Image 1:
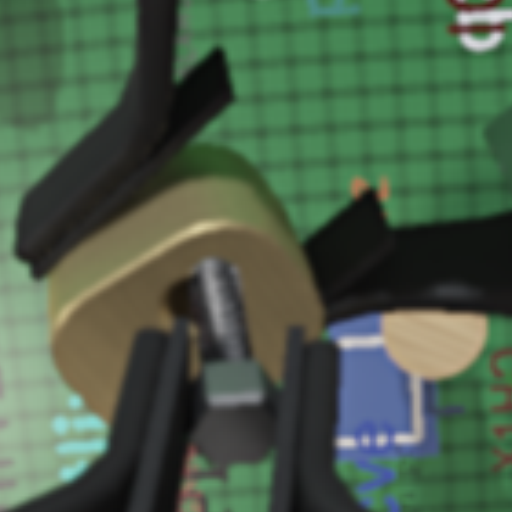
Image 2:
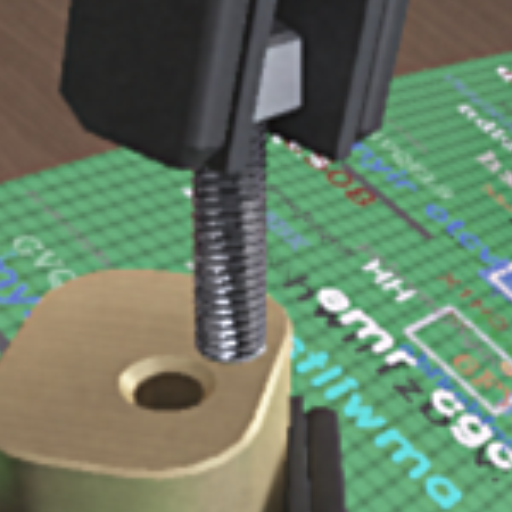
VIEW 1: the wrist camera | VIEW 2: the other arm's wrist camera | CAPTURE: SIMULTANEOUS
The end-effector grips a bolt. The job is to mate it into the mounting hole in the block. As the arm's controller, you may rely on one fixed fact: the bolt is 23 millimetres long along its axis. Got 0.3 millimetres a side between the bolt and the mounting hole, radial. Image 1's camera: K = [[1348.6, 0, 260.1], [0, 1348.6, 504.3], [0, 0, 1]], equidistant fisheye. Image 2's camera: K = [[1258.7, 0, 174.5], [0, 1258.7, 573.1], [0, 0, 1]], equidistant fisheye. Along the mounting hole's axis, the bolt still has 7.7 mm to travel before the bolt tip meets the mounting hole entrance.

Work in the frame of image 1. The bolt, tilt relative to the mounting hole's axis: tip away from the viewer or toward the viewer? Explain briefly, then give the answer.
If it were straight, the bolt would be seen about 32° from end-on
It's seen about 35° from end-on
Its rear end leans 35 - 32 = 3° away from the viewer, so its tip points toward the viewer
Answer: toward

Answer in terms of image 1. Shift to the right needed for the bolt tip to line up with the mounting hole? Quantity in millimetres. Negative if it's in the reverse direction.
-2.6

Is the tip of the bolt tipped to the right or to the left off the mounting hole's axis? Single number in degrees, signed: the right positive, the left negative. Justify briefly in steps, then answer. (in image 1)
Tip at (214,278)
20 mm back along its center line: (233,413)
If it were straight, that would be at (244,403)
The difference has a component of 12.3 px to the left
At about 11.94 px/mm, that's 12.3 / 11.94 = 1.0 mm
Its rear end leans asin(1.0 / 20) = 3° that way, so its tip points to the right
Answer: 3

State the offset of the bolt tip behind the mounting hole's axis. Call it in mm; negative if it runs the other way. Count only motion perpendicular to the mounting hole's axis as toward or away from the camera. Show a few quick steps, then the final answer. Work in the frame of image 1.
Image 1: tip at (214,278), mounting hole at (193,305)
Image 2: tip at (230,347), mounting hole at (167,382)
Let g be the gap along the axis, d the offset away from image 1's camera, and s the offset to the right in image 1
s ≈ 2.6 mm
In image 1 it looks -2.2 mm out along the axis: 0.55 g + 0.84 d - 0.01 s = -2.2
In image 2 it looks 2.3 mm out along the axis: 0.81 g + 0.36 d - 0.46 s = 2.3
Solving: g = 7.7 mm, d = -7.6 mm
Answer: -7.6
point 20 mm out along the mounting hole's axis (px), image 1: (218,423)
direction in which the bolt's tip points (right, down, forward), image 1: [-0.11, -0.70, 0.71]
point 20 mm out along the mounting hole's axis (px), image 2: (160,144)
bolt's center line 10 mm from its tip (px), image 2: (229,214)
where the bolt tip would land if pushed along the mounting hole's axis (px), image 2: (230,435)
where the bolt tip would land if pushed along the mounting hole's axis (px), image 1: (204,238)
